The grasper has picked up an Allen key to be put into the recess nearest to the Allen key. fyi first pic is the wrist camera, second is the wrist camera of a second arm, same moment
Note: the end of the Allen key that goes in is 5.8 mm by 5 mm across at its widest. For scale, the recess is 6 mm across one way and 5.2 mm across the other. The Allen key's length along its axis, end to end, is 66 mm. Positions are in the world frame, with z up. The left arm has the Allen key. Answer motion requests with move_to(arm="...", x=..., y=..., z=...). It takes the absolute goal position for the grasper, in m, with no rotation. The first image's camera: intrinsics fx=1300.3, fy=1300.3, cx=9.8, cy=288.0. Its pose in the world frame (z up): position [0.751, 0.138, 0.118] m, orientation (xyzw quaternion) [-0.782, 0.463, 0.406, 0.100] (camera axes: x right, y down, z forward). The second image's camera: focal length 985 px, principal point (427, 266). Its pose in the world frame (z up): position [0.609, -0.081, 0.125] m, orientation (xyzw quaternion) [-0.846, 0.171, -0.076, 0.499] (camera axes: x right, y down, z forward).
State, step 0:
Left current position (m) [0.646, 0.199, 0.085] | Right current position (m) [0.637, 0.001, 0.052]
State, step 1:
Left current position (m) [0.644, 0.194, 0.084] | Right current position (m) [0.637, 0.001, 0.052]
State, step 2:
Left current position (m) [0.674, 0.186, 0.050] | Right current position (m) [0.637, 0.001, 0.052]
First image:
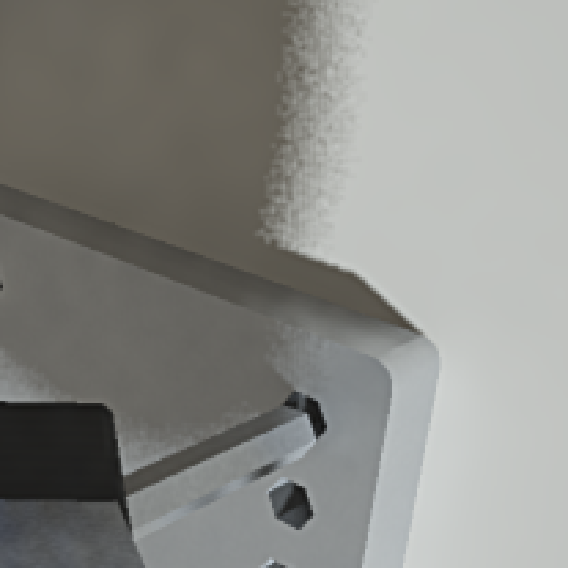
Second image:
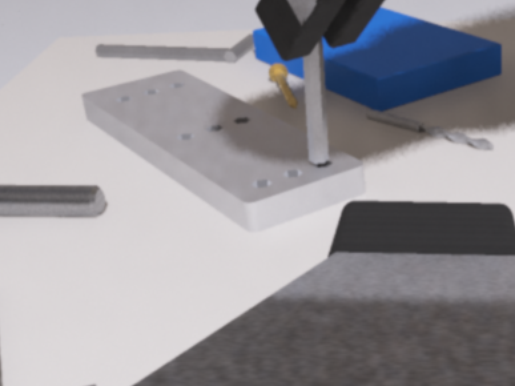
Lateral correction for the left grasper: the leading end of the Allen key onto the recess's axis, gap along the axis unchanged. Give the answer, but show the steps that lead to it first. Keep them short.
Now at [0.674, 0.186, 0.050]
Move by [0.001, 0.000, 0.000]
x: 0.674 + 0.001 = 0.675
y: 0.186 + 0.000 = 0.186
z: 0.050 + 0.000 = 0.050
Final answer: move_to(arm="left", x=0.675, y=0.186, z=0.050)
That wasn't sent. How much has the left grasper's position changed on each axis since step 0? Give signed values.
[0.028, -0.013, -0.035]
